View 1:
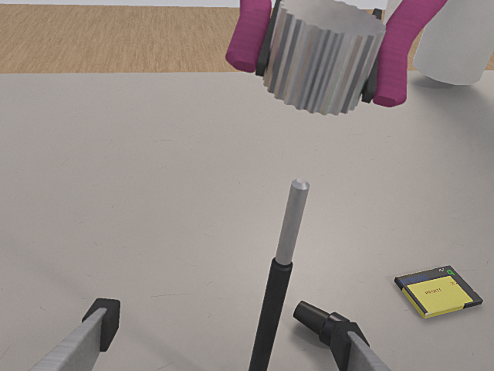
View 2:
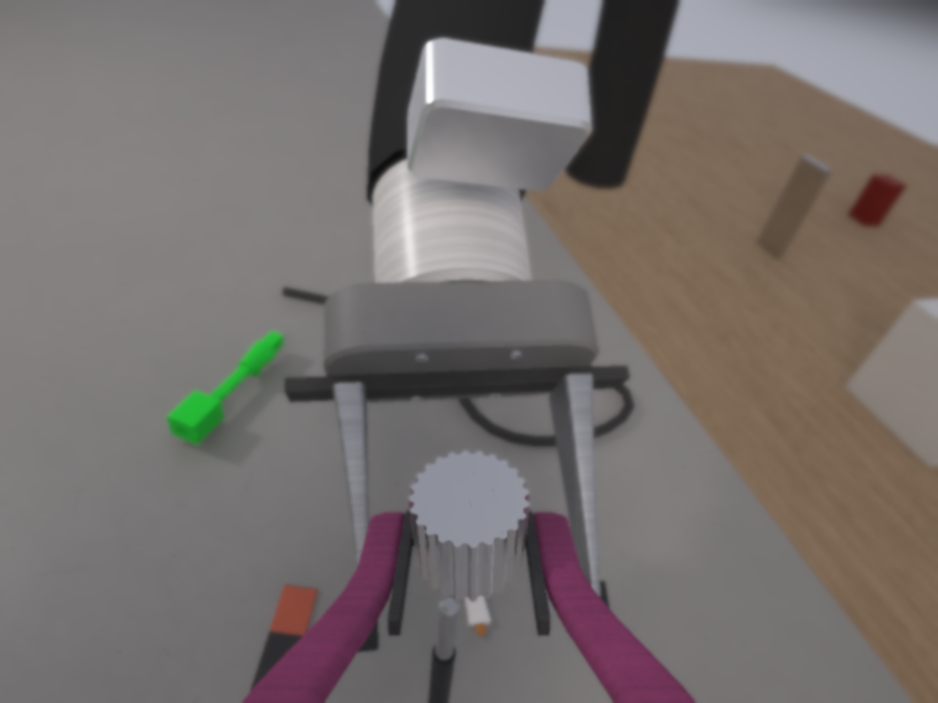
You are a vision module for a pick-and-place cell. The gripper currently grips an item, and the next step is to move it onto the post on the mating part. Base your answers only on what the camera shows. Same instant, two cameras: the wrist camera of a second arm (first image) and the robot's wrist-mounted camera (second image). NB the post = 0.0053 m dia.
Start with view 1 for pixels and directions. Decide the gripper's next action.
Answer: Swing the item's tail end 4° left and 4° farther from the camera, pivoting on its leading end. Shift the item 0.30 cm right. Then guide it straight on.
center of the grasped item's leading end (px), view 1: x=310, y=89
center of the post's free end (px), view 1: x=301, y=180
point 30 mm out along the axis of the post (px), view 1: x=324, y=80
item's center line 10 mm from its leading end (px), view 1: x=321, y=52
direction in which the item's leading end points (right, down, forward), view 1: [-0.18, 0.76, 0.62]
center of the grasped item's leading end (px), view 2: x=469, y=549
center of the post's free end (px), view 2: x=449, y=603
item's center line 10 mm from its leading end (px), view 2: x=469, y=522
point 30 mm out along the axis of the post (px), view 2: x=456, y=541
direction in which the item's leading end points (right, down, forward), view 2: [0.00, 0.79, 0.61]
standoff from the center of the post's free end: 2.70 cm
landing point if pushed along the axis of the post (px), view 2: x=461, y=603
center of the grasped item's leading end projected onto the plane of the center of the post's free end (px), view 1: x=291, y=178
